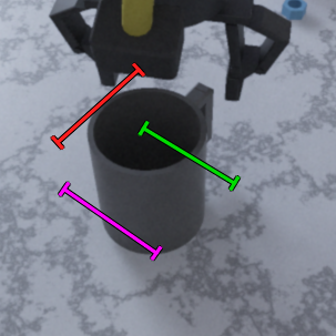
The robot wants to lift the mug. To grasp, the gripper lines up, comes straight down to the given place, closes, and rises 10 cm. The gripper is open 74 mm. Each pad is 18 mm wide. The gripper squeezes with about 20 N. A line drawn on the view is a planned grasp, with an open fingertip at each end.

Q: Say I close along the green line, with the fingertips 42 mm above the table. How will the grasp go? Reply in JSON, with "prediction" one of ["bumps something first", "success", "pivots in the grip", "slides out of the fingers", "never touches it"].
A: {"prediction": "bumps something first"}
